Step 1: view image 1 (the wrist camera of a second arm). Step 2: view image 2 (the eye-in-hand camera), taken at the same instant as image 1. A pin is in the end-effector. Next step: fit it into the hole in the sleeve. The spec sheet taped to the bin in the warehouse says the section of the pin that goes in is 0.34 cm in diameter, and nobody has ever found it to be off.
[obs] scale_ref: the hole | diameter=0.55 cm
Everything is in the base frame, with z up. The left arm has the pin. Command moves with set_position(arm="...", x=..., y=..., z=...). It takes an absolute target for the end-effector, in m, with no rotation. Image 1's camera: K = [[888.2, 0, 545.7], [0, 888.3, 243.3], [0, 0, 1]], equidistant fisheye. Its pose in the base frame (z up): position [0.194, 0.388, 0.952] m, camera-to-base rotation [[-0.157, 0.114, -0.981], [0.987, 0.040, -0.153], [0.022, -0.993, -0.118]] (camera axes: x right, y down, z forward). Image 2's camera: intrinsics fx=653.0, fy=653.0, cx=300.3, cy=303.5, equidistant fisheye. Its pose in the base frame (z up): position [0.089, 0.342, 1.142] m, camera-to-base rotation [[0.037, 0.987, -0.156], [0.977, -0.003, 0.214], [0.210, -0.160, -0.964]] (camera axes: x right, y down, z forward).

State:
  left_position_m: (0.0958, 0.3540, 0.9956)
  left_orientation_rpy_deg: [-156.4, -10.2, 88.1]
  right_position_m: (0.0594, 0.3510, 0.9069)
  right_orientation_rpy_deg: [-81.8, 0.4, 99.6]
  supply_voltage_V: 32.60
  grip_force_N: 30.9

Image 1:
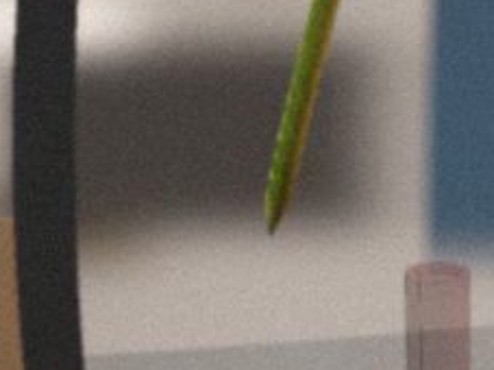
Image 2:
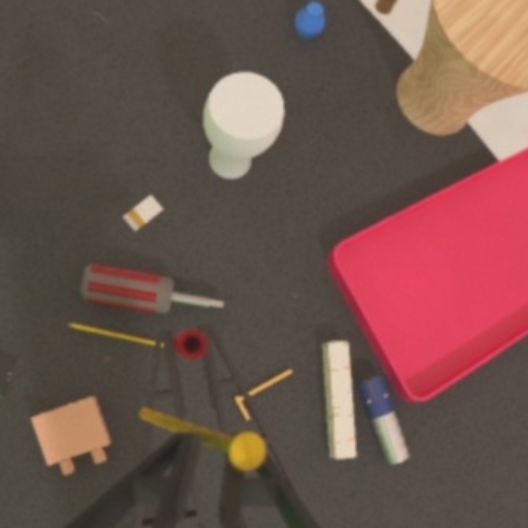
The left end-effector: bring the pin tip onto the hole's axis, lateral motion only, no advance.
set_position(arm="left", x=0.0755, y=0.3712, z=0.9974)
